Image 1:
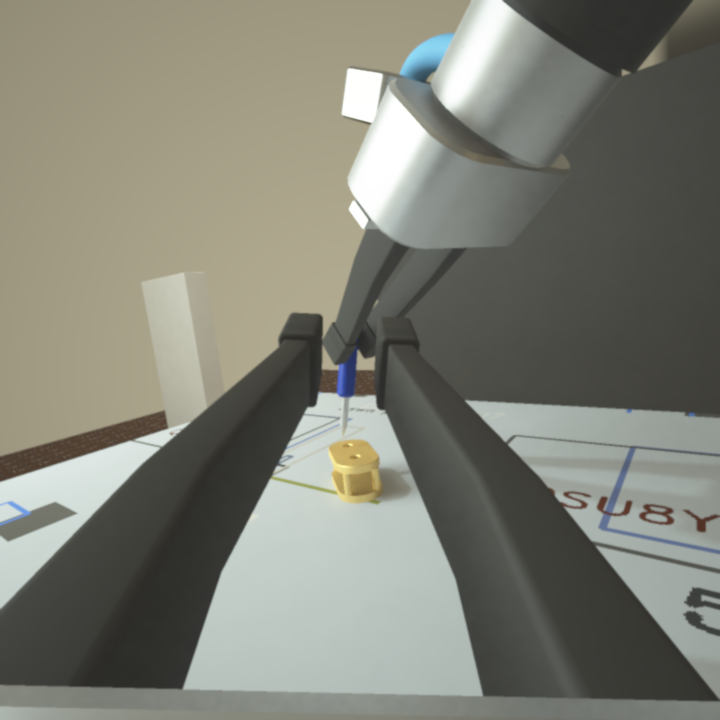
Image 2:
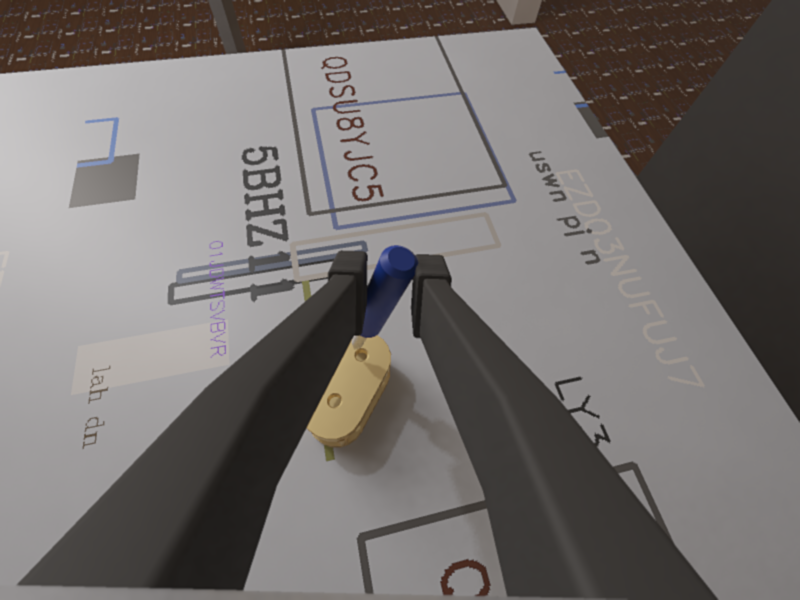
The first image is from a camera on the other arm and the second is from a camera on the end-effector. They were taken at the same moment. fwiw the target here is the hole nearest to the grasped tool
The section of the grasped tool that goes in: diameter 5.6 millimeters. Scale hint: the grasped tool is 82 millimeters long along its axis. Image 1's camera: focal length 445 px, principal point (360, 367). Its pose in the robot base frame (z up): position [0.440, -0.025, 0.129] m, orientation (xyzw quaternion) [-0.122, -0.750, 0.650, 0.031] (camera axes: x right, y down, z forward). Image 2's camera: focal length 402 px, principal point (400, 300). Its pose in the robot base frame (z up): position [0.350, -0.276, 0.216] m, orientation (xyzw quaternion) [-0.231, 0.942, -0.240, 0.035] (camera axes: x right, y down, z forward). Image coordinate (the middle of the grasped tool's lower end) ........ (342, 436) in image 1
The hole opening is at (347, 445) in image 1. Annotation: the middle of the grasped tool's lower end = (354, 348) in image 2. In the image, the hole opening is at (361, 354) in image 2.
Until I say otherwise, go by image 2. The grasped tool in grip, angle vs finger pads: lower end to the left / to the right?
Left

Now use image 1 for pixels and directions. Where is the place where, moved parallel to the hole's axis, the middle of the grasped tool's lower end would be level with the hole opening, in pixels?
(344, 446)

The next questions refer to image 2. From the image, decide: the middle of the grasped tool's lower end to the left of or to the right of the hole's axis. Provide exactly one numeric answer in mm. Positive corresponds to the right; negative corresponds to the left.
-3

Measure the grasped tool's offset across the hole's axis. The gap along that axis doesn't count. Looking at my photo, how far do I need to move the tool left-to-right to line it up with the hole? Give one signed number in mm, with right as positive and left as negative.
+3 mm

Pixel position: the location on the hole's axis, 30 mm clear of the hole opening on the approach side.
(358, 330)

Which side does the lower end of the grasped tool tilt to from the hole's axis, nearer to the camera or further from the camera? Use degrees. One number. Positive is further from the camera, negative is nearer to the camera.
3

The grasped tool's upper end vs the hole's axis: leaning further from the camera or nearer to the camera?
Nearer

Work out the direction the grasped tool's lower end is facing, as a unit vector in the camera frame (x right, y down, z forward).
[-0.27, 0.45, 0.85]

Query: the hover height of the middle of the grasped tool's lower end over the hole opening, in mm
8

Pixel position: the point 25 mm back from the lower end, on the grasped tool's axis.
(364, 328)

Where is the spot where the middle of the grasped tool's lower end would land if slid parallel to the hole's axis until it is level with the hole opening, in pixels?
(355, 354)

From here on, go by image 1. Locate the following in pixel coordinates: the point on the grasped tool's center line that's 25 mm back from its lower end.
(345, 401)

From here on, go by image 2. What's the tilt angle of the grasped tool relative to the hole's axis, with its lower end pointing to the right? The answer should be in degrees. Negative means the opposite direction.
-13

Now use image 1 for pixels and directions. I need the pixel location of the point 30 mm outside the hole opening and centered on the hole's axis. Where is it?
(342, 405)

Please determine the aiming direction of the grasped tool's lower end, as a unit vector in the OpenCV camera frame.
[-0.07, 1.00, 0.01]

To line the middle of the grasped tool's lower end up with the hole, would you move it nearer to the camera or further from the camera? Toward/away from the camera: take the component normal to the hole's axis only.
Further

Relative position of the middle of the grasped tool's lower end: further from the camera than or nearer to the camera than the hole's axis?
Nearer

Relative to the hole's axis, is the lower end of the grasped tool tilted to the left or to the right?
Left

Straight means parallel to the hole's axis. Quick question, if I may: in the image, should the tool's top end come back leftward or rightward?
It should come back 11° leftward.
